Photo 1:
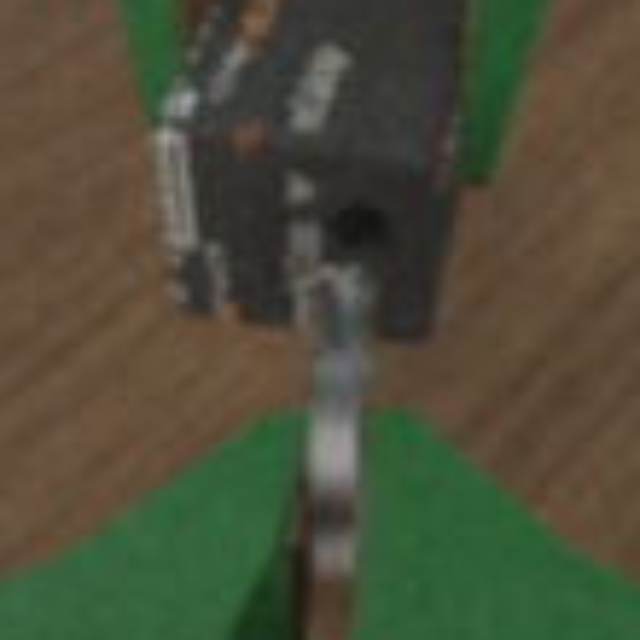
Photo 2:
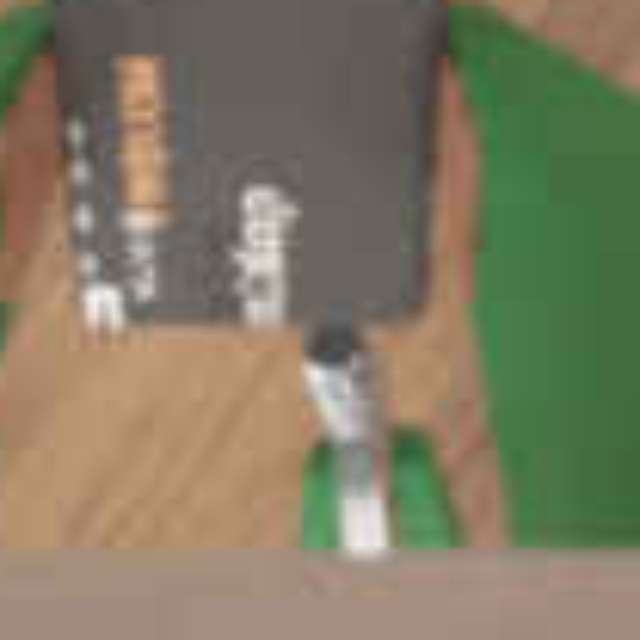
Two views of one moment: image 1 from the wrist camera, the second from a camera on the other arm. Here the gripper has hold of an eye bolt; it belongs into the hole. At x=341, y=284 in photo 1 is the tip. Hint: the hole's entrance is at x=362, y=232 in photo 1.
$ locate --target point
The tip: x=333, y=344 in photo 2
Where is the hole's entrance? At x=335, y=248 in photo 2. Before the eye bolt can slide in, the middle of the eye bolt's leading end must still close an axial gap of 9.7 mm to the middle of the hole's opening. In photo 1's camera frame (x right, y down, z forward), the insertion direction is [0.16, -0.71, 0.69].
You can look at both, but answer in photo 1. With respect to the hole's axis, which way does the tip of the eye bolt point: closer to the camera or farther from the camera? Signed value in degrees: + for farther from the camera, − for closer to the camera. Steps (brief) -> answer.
If it were straight, the eye bolt would be seen about 45° from end-on
It's seen about 55° from end-on
Its tail end leans 55 - 45 = 10° farther from the camera, so its tip points closer to the camera
Answer: -10
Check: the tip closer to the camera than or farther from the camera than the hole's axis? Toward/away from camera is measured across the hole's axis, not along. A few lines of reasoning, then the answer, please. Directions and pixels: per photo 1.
Photo 1: tip at x=341, y=284, hole at x=362, y=232
Photo 2: tip at x=333, y=344, hole at x=335, y=248
Let g be the gap along the axis, d the offset away from photo 1's camera, and s the offset to the right in photo 1
s ≈ -0.5 mm
In photo 1 it looks 5.3 mm out along the axis: 0.68 g + 0.74 d = 5.3
In photo 2 it looks 8.5 mm out along the axis: 0.75 g - 0.64 d - 0.16 s = 8.5
Solving: g = 9.7 mm, d = -1.8 mm
Answer: Closer
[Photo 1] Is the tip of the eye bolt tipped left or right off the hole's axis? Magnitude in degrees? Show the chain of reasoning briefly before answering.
Tip at x=341, y=284
30 mm back along its center line: x=339, y=577
If it were straight, that would be at x=268, y=536
The difference has a component of 81.2 px right
At about 12.22 px/mm, that's 81.2 / 12.22 = 6.6 mm
Its tail end leans asin(6.6 / 30) = 13° that way, so its tip points left
Answer: Left, 13 deg
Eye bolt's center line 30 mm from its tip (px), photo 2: x=383, y=511
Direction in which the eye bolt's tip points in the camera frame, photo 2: [-0.18, -0.73, -0.65]
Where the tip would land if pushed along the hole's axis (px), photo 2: x=334, y=262
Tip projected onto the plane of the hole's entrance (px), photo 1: x=360, y=218
